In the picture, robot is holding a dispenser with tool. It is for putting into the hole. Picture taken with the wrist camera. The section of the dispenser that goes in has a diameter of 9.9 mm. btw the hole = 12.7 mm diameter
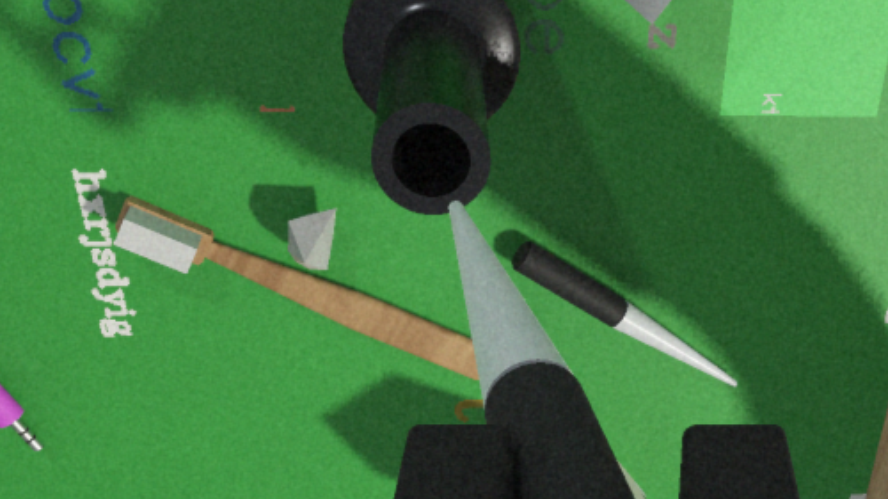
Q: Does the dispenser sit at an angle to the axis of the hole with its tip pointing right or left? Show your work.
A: Tip at x=455, y=207
50 mm back along its center line: x=530, y=395
If it were straight, that would be at x=462, y=417
The difference has a component of 67.9 px right
At about 9.86 px/mm, that's 67.9 / 9.86 = 6.9 mm
Its back end leans asin(6.9 / 50) = 8° that way, so its tip points left
Answer: left
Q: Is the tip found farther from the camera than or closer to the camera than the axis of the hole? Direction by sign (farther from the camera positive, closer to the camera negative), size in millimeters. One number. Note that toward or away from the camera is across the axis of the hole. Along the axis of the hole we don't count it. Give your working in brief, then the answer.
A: Tip at x=455, y=207, hole at x=431, y=160
Gap along the axis ≈ 29.3 mm
Pushed straight in, it lands at x=453, y=129
Its miss has a component of 31.6 px closer to the camera
Scale that way ≈ 5.94 px/mm
Offset = 31.6 / 5.94 = 5.3 mm
Answer: -5.3
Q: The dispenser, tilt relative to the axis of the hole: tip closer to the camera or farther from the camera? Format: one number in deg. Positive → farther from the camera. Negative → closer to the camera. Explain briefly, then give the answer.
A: Tip at x=455, y=207
50 mm back along its center line: x=530, y=395
If it were straight, that would be at x=462, y=417
The difference has a component of 17.8 px closer to the camera
At about 8.07 px/mm, that's 17.8 / 8.07 = 2.2 mm
Its back end leans asin(2.2 / 50) = 3° that way, so its tip points farther from the camera
Answer: 3
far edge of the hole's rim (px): x=431, y=197
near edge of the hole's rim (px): x=430, y=123
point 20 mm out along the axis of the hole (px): x=430, y=213
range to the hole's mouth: 18.6 cm
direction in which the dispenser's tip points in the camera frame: [-0.25, -0.53, 0.81]
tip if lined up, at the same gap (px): x=430, y=242
